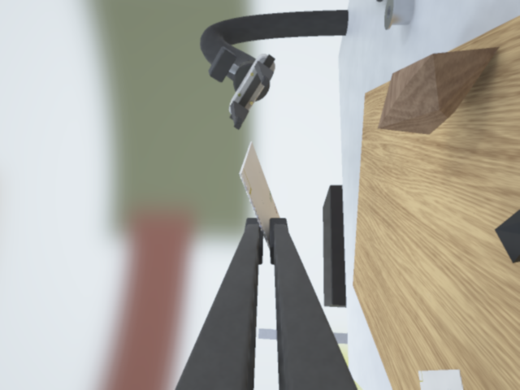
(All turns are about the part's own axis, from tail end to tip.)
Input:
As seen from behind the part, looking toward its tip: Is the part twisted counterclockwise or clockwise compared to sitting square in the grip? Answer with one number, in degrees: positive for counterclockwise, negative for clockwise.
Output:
20

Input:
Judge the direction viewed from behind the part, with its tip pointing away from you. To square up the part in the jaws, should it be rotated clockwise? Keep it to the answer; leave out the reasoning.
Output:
yes

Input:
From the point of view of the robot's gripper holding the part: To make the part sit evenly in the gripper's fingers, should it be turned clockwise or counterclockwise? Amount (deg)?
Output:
20° clockwise
